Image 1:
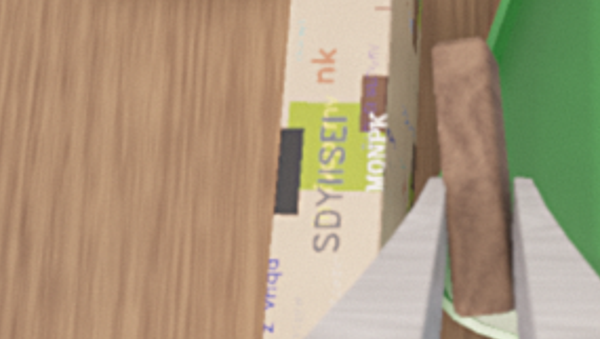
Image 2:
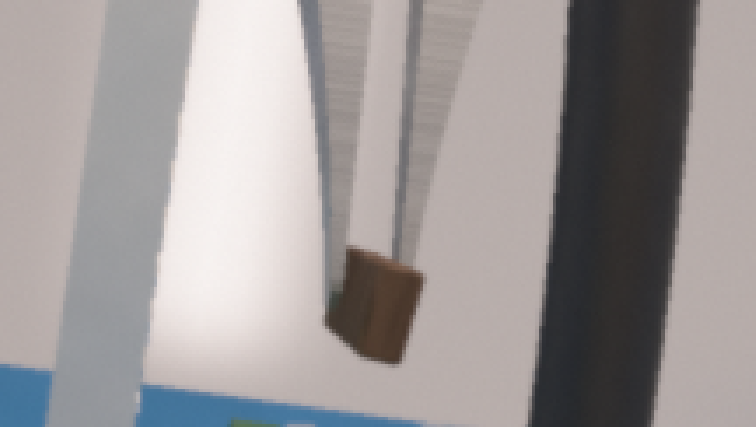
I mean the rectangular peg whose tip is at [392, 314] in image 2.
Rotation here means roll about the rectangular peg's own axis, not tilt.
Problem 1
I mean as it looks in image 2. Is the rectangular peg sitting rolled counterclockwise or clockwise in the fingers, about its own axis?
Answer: Clockwise
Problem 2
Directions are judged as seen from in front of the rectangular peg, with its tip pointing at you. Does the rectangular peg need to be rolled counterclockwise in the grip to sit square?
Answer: Yes
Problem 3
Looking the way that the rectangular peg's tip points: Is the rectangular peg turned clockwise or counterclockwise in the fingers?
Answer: Counterclockwise
